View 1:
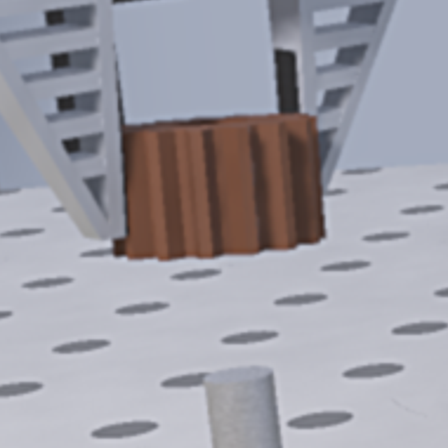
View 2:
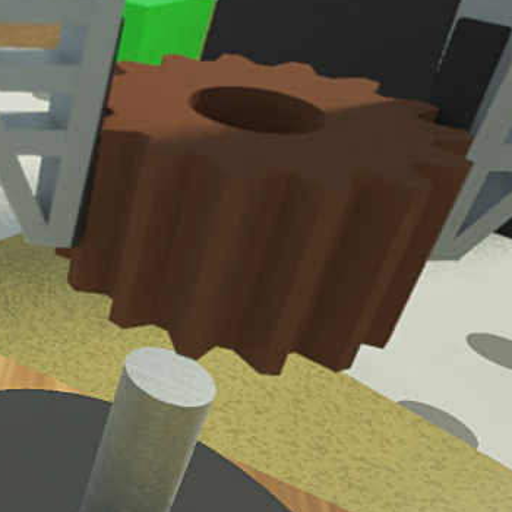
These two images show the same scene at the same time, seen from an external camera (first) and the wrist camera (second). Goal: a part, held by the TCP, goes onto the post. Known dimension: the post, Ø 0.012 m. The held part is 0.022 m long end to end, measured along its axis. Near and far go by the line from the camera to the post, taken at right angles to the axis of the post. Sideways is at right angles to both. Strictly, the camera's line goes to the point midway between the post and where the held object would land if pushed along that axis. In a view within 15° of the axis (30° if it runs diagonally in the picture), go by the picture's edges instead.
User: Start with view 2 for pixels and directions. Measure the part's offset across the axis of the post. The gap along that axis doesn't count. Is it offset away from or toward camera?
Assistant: Toward

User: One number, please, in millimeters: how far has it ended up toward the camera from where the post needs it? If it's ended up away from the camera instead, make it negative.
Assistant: +5 mm

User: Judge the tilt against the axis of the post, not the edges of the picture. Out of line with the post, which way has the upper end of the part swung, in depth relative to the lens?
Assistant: Toward the lens

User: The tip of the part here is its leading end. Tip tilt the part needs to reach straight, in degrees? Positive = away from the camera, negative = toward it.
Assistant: -3°

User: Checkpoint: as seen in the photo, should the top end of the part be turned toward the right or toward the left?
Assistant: right
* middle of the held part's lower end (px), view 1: [220, 246]
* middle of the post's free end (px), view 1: [238, 374]
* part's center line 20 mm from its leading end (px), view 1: [210, 133]
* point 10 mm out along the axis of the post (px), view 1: [231, 319]
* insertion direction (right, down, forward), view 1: [0.07, 0.98, 0.20]
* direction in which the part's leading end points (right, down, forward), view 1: [0.05, 0.99, 0.13]
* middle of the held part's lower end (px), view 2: [208, 267]
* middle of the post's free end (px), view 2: [169, 375]
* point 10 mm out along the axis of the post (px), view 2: [188, 321]
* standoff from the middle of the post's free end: 22 mm
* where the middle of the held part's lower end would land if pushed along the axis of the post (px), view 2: [163, 397]
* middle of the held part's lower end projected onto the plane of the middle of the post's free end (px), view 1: [235, 368]

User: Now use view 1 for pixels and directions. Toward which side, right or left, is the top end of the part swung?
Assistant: right

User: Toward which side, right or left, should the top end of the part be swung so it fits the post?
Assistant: left
